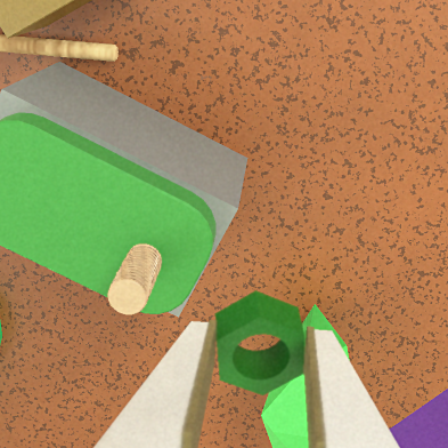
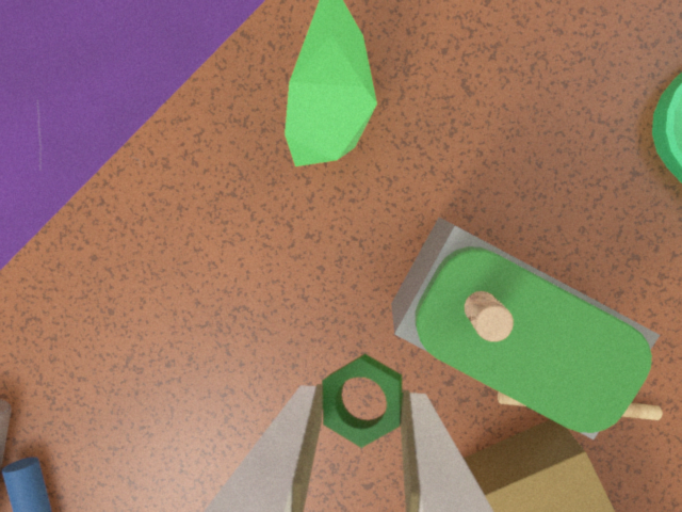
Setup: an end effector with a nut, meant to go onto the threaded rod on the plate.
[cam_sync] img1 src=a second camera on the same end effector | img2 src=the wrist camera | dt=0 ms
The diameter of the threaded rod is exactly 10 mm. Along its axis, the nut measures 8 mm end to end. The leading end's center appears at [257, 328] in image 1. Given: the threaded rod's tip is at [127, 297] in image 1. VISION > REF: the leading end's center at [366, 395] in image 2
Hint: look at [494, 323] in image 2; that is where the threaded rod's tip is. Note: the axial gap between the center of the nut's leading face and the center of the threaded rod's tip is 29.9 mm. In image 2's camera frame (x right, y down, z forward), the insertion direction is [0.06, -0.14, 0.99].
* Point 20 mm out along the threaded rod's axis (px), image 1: [107, 340]
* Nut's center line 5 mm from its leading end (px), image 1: [259, 345]
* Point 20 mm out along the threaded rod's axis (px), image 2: [510, 343]
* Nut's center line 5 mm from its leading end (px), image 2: [362, 399]
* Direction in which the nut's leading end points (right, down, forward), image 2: [0.18, 0.00, 0.98]
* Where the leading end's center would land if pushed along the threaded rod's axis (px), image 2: [368, 357]
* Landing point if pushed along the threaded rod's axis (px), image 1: [262, 264]
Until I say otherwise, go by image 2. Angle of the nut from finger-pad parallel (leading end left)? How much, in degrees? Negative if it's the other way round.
-7
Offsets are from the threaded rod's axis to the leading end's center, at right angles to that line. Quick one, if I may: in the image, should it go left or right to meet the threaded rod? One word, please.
right
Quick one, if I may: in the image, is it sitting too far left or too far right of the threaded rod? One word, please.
left
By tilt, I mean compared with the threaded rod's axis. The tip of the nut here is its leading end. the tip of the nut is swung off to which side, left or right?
right
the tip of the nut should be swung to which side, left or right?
left
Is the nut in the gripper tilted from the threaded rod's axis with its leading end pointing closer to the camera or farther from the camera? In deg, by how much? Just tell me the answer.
Farther, 10 deg
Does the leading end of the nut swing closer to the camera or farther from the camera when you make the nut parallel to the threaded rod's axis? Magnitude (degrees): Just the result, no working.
Closer, 10 deg
